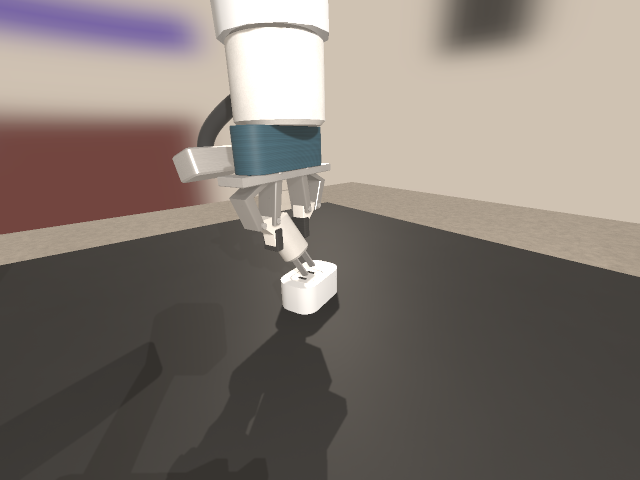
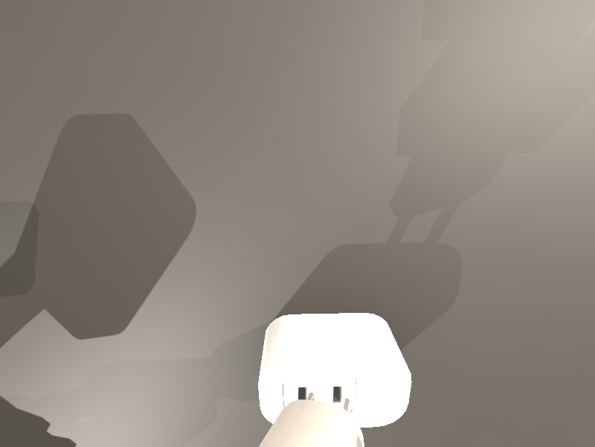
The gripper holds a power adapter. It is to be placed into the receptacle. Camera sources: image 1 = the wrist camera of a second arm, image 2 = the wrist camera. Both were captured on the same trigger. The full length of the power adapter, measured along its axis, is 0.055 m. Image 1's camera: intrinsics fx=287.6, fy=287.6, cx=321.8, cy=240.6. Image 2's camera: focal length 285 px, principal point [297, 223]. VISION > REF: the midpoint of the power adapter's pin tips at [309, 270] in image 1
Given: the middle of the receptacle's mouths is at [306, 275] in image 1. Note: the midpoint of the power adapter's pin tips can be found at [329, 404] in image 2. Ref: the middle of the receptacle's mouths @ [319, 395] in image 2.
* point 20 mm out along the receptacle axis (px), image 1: [305, 253]
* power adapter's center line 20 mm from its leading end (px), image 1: [296, 252]
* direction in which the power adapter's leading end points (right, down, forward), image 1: [0.53, 0.80, 0.28]
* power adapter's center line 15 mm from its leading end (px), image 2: [321, 428]
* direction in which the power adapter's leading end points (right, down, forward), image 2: [0.26, 0.13, 0.96]
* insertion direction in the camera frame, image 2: [-0.01, -0.32, 0.95]
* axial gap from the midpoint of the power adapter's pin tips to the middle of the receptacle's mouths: 0.31 cm
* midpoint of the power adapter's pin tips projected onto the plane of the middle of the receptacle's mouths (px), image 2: [328, 396]
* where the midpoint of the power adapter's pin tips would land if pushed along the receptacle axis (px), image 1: [309, 274]
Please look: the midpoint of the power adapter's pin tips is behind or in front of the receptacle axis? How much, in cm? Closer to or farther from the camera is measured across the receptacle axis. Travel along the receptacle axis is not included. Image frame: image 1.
0.21 cm behind
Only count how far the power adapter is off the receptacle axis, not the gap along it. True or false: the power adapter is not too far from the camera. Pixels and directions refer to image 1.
False
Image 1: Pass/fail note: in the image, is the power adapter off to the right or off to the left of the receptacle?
Off to the right
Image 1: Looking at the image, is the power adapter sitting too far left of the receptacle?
No
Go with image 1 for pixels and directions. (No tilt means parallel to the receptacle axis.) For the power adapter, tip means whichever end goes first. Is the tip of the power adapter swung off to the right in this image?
Yes.
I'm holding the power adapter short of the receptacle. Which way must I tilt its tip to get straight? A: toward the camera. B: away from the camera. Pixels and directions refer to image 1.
B
